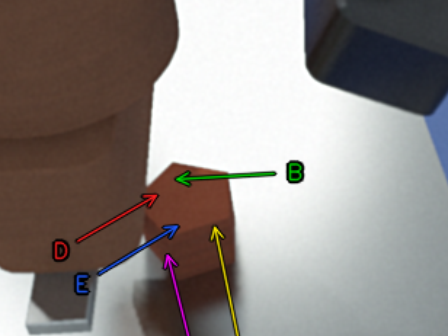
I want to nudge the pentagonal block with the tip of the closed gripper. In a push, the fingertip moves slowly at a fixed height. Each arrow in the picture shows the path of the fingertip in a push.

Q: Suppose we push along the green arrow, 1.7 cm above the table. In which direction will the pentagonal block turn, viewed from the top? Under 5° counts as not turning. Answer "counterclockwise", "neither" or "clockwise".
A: counterclockwise
